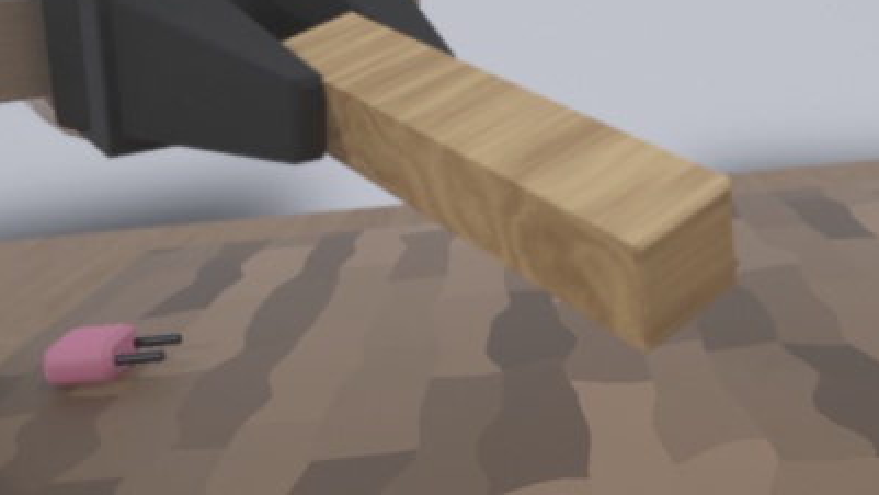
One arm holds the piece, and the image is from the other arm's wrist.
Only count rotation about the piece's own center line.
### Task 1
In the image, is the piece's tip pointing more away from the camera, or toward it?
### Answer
toward
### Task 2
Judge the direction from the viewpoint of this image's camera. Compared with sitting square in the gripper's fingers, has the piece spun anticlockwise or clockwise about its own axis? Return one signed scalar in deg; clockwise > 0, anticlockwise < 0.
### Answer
-17
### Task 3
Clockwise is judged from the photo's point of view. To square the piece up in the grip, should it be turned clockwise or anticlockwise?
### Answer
clockwise
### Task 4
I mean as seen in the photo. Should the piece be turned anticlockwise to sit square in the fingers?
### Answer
no
